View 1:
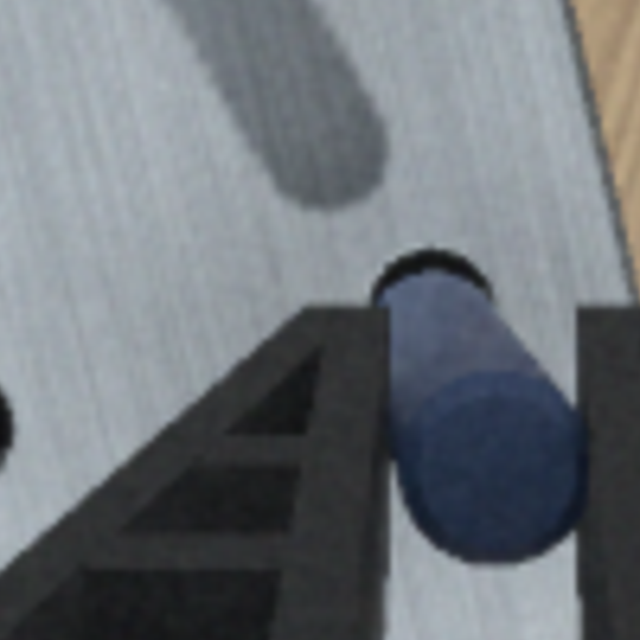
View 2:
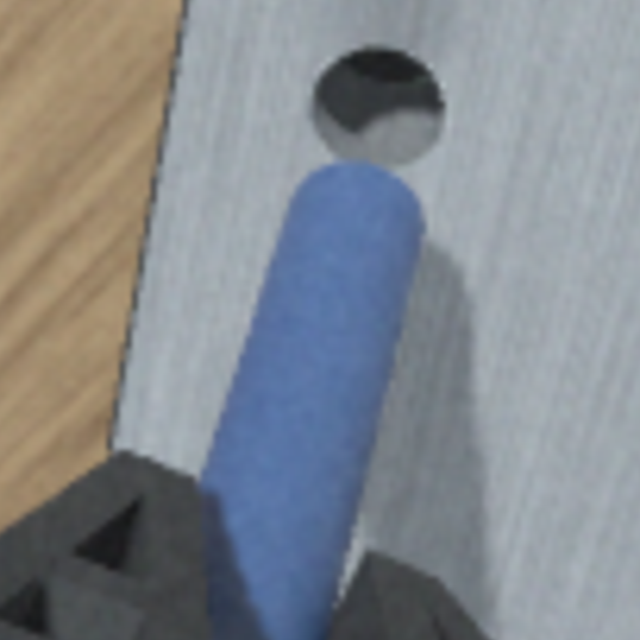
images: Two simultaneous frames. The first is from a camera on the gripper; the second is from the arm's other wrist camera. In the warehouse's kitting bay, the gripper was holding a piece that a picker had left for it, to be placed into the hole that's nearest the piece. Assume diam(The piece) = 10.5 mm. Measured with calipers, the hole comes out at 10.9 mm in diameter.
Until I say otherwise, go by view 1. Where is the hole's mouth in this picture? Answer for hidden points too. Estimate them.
[431, 313]
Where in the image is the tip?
[432, 339]
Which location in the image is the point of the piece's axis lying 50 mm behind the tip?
[473, 422]
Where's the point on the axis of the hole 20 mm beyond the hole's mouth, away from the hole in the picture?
[435, 343]
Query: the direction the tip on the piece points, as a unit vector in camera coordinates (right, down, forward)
[-0.07, -0.09, 0.99]
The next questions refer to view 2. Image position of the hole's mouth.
[377, 112]
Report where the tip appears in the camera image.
[358, 215]
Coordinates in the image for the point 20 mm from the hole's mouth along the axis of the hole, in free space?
[351, 236]
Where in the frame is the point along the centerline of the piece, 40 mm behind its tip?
[269, 529]
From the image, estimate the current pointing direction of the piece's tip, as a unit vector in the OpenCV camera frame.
[0.18, -0.58, 0.80]
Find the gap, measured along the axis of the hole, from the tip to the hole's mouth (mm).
16.8 mm
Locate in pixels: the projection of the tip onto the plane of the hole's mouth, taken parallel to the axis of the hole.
[379, 112]
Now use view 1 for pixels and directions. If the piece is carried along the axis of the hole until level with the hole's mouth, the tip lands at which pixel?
[429, 314]
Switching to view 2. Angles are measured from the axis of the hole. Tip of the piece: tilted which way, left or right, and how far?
2° to the right
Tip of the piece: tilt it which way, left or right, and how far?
2° to the left
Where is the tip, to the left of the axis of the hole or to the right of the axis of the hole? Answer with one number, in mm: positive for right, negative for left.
0.2
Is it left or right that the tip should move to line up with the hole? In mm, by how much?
left, 0.2 mm
